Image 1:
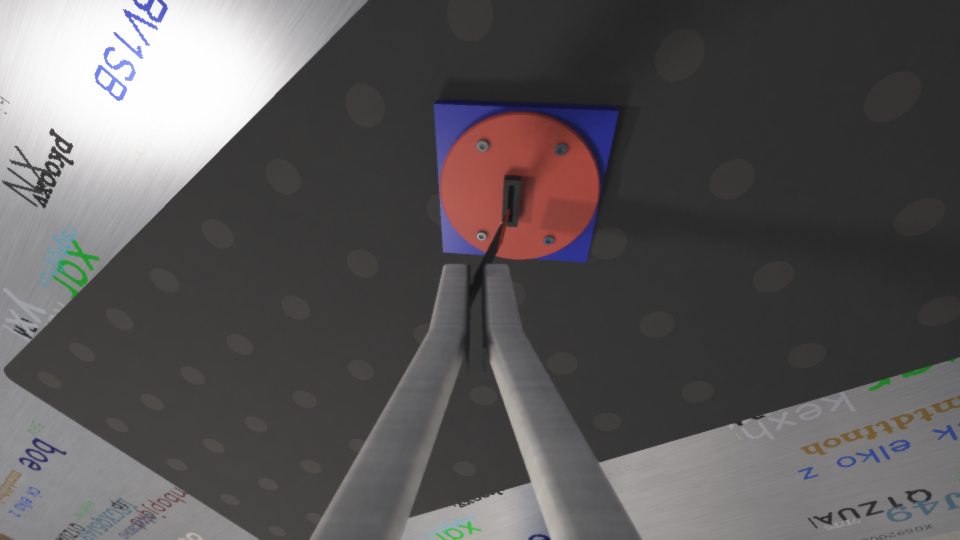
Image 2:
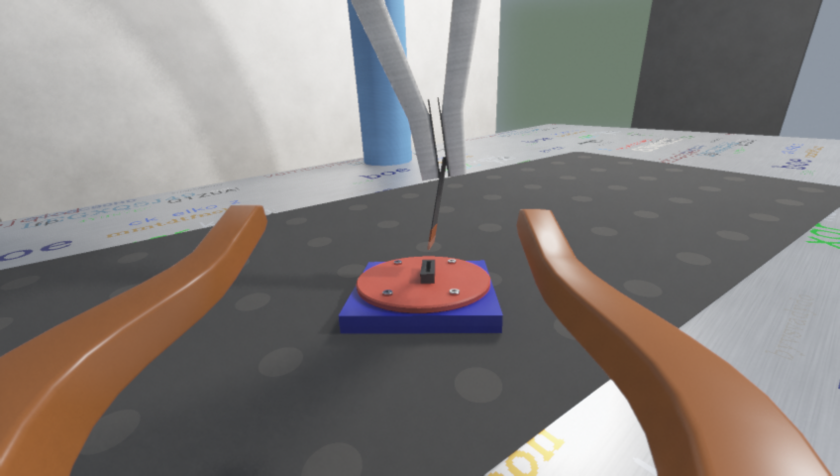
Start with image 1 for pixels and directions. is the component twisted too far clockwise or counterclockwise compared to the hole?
clockwise
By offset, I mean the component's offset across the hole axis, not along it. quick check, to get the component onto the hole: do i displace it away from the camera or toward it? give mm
toward the camera, 4.8 mm
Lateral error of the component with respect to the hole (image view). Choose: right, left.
Left
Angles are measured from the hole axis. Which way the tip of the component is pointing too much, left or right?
It points too much to the right.
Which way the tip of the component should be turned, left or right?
It should be turned to the left.
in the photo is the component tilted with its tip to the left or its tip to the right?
right
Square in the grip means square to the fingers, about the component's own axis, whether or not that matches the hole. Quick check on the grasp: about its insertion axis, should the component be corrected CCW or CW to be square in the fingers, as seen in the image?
CCW
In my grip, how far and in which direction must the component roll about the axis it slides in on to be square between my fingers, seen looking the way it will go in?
9° counterclockwise
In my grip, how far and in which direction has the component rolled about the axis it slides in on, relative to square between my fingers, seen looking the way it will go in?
9° clockwise
